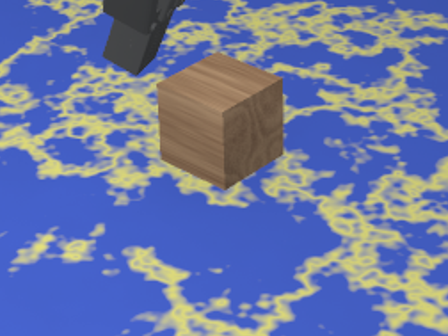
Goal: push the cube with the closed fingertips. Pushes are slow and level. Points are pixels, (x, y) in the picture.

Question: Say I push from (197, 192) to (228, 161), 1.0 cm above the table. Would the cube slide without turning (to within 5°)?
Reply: No
